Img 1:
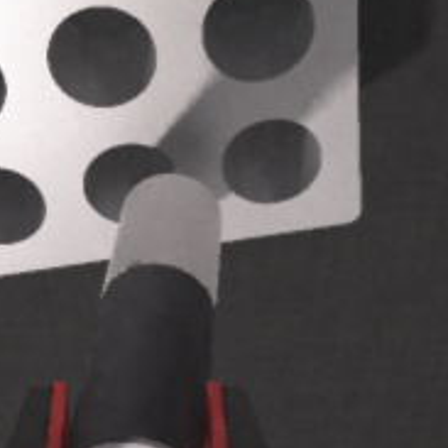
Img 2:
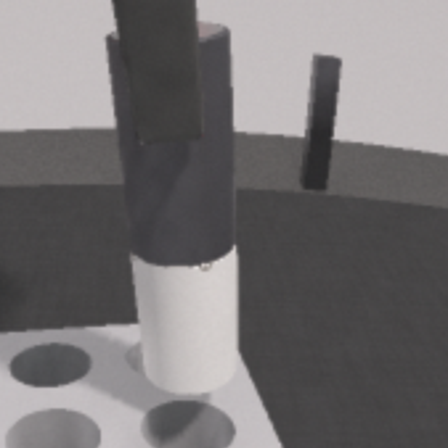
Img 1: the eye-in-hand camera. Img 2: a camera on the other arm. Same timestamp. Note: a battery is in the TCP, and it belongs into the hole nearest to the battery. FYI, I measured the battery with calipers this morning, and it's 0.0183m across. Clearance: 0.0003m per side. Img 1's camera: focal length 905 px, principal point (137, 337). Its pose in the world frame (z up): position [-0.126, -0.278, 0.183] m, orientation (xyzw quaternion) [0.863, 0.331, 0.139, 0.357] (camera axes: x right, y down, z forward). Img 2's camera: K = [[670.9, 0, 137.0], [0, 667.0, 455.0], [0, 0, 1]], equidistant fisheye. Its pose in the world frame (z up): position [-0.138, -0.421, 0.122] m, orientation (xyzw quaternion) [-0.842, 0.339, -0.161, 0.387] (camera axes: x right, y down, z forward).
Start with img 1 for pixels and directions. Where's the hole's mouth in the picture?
(132, 185)

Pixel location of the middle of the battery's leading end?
(172, 217)

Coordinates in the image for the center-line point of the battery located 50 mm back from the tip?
(142, 406)

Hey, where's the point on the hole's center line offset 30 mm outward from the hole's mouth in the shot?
(132, 291)

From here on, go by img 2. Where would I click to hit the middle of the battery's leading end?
(190, 365)

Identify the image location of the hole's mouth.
(188, 427)

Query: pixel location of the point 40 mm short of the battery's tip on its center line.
(178, 178)

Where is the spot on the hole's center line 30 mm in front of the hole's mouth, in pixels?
(197, 291)

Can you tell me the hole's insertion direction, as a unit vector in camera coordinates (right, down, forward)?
[-0.01, 0.76, 0.65]

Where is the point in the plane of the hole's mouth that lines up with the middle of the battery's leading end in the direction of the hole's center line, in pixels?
(187, 406)

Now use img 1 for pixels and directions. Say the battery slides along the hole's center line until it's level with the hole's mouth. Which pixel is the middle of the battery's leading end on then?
(170, 184)

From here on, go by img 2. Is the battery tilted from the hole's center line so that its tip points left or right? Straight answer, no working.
right

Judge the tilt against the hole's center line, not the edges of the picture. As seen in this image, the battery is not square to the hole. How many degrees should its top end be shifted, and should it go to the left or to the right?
5 degrees, to the right

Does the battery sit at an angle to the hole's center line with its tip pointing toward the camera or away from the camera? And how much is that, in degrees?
away, 7°

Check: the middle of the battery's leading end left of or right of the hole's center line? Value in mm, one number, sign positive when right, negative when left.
-0.4

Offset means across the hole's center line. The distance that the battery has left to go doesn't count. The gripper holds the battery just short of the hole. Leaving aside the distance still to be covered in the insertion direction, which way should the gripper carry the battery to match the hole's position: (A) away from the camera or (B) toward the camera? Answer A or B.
B

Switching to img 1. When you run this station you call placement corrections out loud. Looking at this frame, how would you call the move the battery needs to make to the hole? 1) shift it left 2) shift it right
1

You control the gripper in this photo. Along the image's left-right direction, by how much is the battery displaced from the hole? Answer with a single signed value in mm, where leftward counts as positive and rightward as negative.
-7.3 mm

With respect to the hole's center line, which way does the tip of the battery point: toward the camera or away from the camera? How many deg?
away, 6°

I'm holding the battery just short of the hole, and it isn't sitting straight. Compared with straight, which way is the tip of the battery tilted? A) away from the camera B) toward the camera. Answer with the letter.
A
